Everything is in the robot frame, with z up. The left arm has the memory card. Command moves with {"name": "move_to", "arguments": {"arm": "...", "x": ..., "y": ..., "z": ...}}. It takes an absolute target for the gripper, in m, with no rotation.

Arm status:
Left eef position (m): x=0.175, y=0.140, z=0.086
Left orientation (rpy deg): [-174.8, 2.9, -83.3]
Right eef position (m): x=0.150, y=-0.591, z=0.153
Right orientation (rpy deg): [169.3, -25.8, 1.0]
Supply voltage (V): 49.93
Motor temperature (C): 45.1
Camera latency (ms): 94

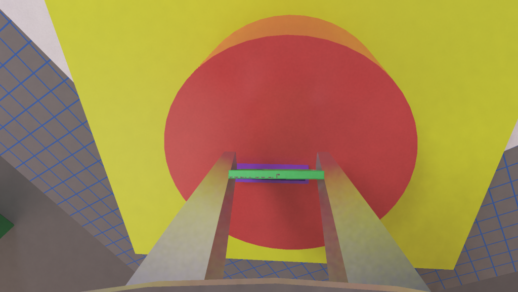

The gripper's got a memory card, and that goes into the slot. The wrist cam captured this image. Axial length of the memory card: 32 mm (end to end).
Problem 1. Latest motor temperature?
45.1 C

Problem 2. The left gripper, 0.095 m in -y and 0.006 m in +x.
{"name": "move_to", "arguments": {"arm": "left", "x": 0.181, "y": 0.045, "z": 0.086}}
